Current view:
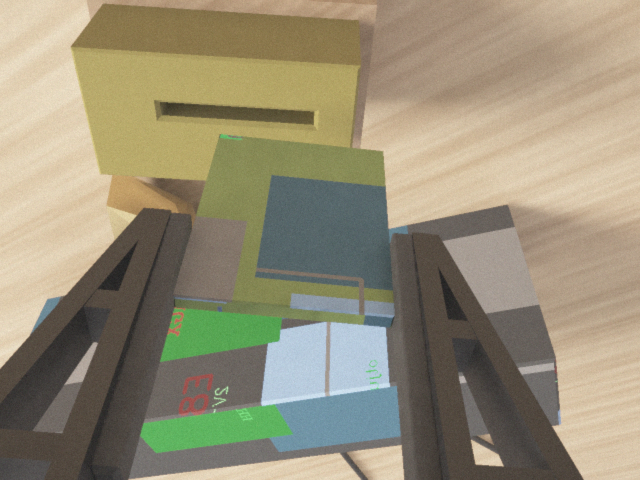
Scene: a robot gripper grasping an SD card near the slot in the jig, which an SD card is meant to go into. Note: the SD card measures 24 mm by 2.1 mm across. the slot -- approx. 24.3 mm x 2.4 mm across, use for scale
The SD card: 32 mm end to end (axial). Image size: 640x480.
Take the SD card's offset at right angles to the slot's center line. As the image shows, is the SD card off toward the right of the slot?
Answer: Yes
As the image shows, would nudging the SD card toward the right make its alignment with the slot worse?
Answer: Yes
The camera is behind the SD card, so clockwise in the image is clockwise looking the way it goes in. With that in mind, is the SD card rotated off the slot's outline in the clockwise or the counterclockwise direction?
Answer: It's rotated off in the clockwise direction.
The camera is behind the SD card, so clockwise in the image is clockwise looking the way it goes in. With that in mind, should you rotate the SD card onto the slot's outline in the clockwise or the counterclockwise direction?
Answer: Rotate it in the counterclockwise direction.
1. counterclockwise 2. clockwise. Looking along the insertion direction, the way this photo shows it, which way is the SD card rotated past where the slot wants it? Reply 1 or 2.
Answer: 2
